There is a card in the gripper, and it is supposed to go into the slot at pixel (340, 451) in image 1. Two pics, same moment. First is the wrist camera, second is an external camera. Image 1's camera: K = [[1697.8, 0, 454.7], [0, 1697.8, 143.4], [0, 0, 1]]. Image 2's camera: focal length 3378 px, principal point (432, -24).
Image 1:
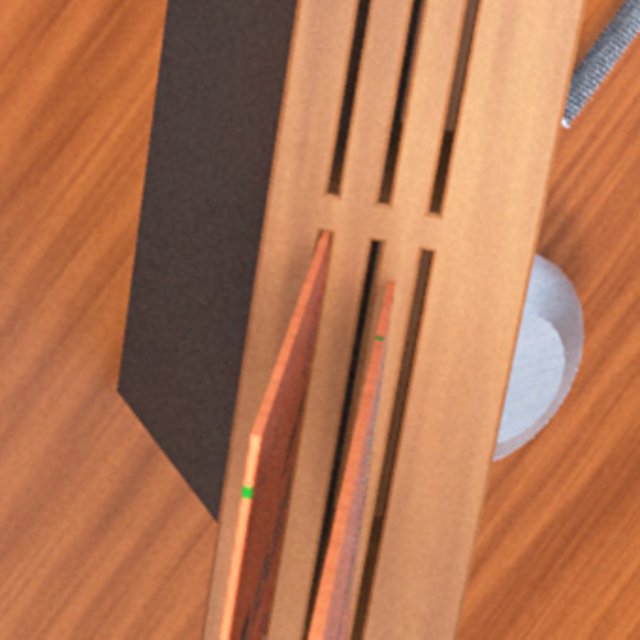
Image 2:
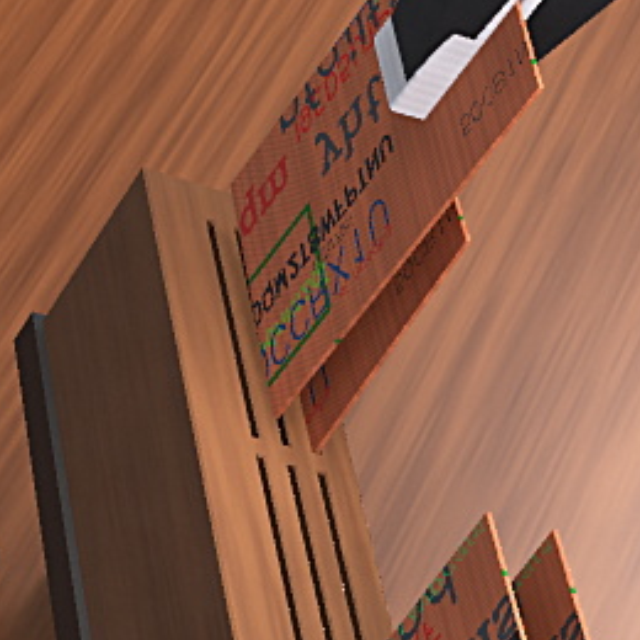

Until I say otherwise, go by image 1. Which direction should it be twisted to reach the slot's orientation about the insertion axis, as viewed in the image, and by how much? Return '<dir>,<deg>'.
clockwise,2

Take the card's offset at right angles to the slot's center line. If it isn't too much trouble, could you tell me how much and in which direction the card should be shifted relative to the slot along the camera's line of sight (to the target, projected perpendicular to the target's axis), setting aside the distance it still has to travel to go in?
3 mm toward the camera

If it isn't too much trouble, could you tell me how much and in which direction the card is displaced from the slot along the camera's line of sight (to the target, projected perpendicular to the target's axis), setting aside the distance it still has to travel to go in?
3 mm away from the camera

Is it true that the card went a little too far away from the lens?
Yes

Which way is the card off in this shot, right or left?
It's off to the right.

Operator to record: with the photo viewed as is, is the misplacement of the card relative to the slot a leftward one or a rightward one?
Rightward

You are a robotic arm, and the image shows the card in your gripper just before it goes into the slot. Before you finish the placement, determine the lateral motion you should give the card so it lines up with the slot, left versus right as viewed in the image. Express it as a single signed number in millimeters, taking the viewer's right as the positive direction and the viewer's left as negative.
-4 mm

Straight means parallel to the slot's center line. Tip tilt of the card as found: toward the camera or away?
As found, the tip is tilted 5° away from the camera.
